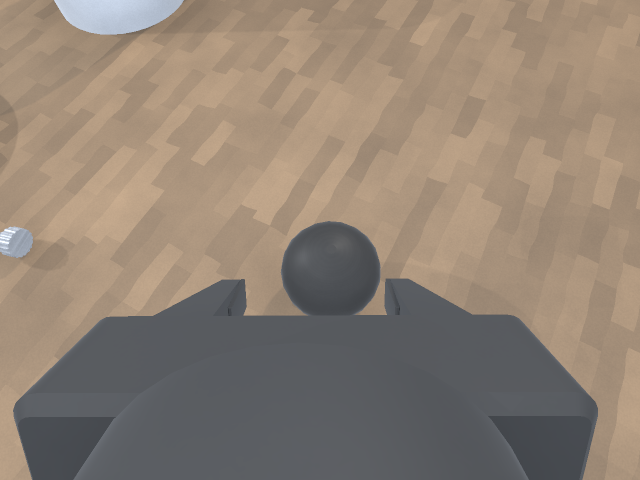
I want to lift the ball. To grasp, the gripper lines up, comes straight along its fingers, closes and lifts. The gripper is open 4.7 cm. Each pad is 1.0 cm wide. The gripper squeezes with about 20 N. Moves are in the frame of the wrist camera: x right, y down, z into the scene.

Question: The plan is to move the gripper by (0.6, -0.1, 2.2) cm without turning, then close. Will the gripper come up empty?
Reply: Yes
